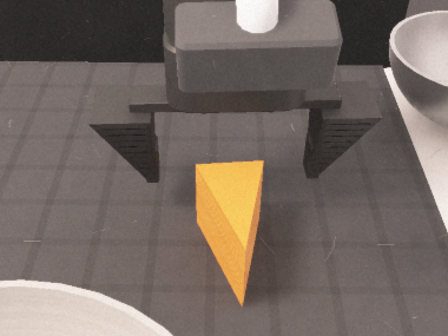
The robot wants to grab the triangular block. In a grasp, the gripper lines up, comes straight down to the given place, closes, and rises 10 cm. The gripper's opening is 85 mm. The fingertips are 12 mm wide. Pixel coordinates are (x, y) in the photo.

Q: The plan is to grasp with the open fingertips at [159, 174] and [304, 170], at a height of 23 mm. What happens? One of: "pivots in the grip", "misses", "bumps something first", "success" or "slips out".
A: misses
